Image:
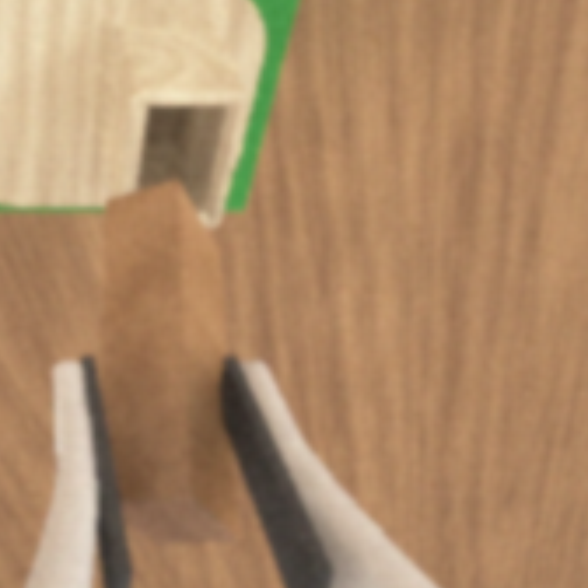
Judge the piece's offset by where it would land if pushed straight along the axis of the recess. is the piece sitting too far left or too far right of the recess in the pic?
too far left

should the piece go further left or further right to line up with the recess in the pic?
further right

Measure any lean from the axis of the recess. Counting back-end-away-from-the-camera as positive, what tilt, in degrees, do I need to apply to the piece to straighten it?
-12.8 degrees

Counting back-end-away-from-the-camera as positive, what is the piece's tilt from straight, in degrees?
12.8 degrees

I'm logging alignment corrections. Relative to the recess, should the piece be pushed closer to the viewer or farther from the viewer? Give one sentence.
It should be pushed closer to the viewer.

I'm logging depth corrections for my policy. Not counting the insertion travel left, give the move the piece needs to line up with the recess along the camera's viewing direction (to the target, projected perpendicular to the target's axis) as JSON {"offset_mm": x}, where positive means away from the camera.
{"offset_mm": -6.0}

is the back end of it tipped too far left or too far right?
left

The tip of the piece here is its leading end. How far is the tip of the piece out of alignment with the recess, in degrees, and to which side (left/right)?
9.7 degrees, right

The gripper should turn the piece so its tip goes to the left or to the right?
So the tip goes to the left.

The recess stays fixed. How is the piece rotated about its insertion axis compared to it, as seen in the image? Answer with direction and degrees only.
counterclockwise 29.2 degrees

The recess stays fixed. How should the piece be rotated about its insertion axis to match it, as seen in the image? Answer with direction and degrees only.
clockwise 29.2 degrees

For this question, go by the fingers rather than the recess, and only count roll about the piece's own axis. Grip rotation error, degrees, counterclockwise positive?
+29.9°

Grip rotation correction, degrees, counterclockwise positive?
-29.9°

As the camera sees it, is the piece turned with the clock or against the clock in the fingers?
against
